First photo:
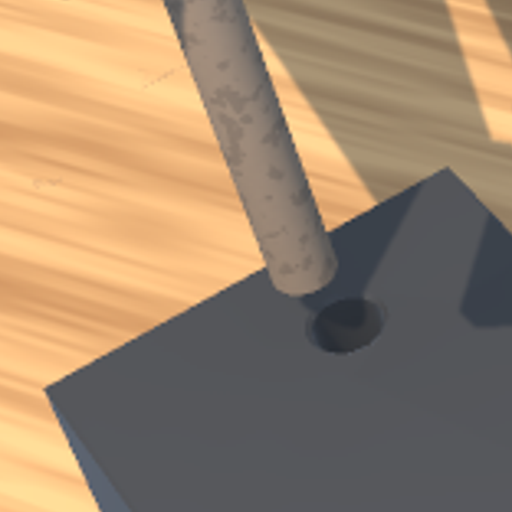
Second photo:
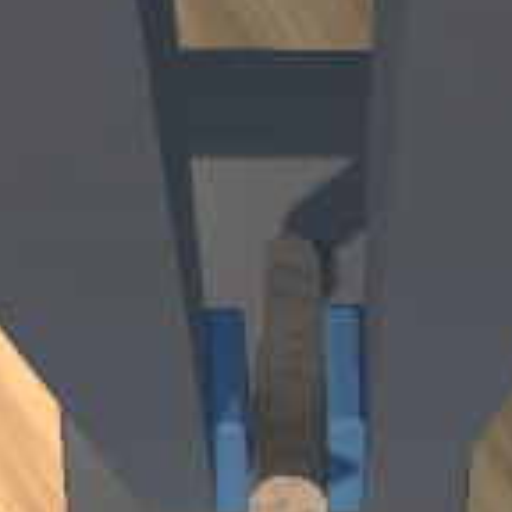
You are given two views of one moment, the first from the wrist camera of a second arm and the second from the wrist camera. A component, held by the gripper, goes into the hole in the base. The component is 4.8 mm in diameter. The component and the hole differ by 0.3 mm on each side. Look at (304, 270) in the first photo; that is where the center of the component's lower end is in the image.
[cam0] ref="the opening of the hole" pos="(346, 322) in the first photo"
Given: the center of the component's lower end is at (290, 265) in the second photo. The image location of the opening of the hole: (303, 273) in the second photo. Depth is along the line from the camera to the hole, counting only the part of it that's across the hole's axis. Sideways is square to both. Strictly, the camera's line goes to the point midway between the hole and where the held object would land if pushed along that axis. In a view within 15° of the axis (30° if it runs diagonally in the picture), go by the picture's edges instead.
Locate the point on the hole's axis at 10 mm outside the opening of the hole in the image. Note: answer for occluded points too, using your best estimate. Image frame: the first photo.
(317, 229)
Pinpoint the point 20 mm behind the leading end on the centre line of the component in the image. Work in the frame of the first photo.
(226, 63)
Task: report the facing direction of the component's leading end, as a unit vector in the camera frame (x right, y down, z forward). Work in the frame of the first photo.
[0.10, 0.74, 0.67]
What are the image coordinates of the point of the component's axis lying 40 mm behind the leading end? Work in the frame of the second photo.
(288, 479)
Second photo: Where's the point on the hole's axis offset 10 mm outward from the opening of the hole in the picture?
(305, 327)
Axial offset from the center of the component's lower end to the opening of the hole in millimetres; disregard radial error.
4.4 mm
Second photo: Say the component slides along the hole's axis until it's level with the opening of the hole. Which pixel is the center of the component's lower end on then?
(289, 243)
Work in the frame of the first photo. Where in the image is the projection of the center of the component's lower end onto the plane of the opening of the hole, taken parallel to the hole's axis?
(317, 310)
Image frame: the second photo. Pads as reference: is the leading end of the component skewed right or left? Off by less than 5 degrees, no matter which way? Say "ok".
ok
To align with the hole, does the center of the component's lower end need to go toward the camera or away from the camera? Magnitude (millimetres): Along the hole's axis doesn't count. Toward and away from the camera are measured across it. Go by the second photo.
Away, 2.4 mm
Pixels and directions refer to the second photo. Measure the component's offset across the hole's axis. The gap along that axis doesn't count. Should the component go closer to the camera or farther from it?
Farther
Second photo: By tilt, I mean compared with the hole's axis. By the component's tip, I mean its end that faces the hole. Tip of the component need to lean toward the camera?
Yes
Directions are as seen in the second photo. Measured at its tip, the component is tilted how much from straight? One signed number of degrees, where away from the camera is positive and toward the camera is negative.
+4°
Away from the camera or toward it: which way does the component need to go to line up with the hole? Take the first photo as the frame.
toward
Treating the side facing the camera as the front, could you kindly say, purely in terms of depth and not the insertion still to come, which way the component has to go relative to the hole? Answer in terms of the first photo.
Toward the front
